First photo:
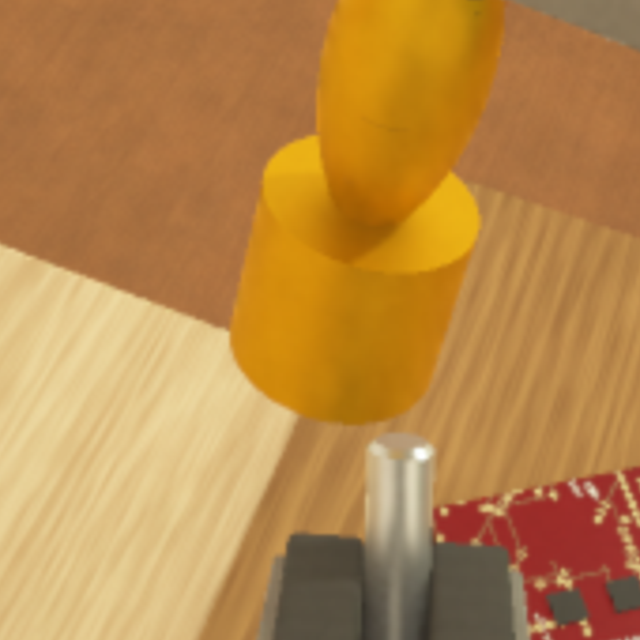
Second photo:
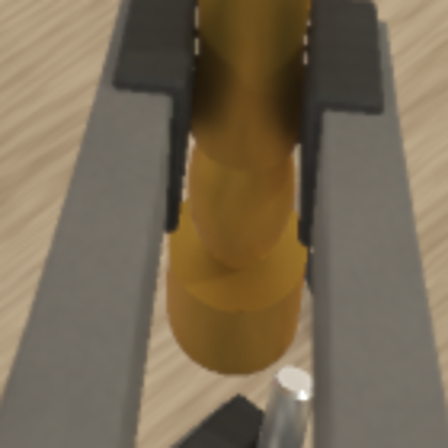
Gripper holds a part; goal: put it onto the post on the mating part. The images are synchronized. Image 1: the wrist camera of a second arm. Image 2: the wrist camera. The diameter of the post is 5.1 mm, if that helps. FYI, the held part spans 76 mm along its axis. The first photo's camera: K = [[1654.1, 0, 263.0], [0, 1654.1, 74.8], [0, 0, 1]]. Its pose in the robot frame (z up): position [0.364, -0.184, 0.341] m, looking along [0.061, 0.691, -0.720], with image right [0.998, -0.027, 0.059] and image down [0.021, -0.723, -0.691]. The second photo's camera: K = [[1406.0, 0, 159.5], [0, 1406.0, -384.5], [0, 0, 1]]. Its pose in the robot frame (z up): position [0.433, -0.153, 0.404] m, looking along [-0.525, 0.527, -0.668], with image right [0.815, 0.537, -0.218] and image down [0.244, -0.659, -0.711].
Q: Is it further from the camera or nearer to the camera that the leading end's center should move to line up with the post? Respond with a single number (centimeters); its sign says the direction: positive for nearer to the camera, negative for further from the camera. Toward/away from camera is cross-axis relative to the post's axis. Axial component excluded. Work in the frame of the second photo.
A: -0.37
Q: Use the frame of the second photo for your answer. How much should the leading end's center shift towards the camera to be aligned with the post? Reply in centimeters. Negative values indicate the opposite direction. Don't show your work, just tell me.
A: -0.37
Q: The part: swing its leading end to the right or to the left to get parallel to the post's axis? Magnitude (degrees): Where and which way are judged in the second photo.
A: left, 3°
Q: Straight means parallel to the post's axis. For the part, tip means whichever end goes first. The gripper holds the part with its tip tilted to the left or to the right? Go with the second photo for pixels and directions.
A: The tip is tilted to the right.
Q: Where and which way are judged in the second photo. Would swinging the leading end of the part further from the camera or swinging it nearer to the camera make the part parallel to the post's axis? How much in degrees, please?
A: nearer, 28°
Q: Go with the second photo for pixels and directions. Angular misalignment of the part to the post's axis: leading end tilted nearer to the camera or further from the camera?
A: further
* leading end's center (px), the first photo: (330, 351)
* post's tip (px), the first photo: (401, 441)
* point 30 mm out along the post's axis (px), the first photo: (417, 49)
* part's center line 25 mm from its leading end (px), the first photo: (408, 62)
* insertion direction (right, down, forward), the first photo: [-0.03, 0.99, 0.12]
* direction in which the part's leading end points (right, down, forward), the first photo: [-0.17, 0.82, 0.54]
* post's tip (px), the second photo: (294, 379)
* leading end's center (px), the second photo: (232, 309)
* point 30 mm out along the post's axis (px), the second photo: (346, 142)
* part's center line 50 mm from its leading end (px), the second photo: (251, 30)
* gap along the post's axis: 0.89 cm
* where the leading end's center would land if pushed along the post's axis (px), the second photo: (218, 378)
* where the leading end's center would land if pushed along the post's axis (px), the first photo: (326, 471)
